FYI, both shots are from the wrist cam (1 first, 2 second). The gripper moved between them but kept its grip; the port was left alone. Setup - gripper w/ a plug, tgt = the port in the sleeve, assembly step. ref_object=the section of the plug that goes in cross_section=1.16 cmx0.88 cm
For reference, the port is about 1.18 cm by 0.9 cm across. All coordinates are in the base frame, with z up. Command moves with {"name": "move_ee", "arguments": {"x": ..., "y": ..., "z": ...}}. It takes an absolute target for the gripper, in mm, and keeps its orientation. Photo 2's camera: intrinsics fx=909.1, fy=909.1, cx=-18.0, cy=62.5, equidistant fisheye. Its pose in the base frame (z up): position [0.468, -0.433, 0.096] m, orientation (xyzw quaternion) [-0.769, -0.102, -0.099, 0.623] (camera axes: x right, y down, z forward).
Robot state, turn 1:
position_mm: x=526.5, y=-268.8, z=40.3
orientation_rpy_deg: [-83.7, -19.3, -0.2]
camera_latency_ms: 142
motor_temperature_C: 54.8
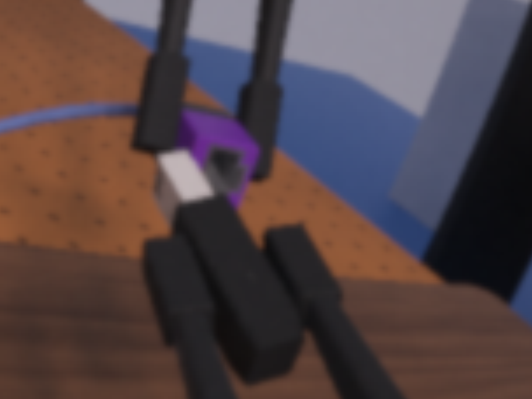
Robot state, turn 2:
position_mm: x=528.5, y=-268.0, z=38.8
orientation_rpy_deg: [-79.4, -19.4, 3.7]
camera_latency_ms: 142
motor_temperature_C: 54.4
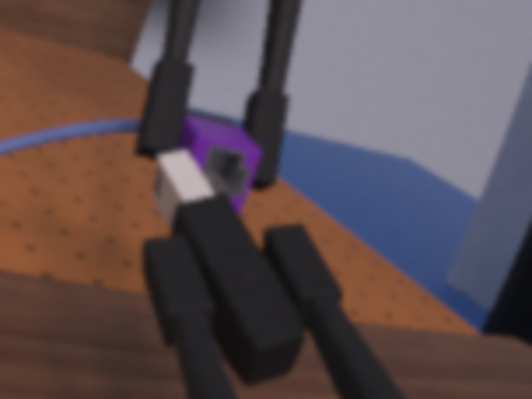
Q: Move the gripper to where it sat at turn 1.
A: {"name": "move_ee", "arguments": {"x": 526.5, "y": -268.8, "z": 40.3}}

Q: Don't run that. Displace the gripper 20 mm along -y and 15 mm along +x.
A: {"name": "move_ee", "arguments": {"x": 543.5, "y": -288.0, "z": 38.8}}
